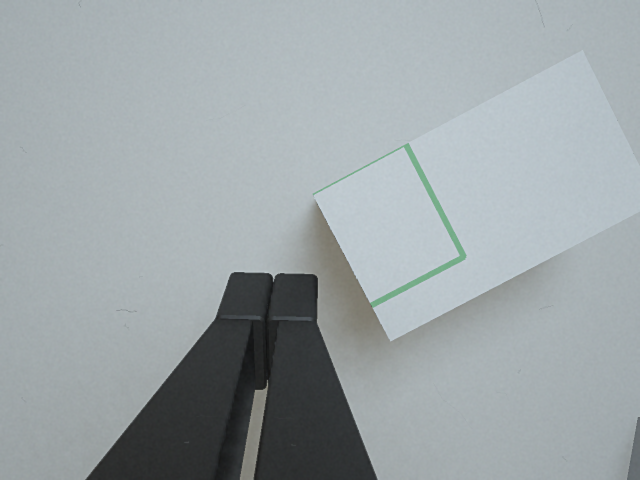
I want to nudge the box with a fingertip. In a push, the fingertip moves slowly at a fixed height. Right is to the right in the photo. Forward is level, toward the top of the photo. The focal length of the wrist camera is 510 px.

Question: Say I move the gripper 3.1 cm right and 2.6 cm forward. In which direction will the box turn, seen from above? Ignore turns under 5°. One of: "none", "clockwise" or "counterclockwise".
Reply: clockwise

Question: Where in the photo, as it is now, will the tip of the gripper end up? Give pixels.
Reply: [411, 194]

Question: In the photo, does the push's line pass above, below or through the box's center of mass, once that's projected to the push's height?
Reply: Above it
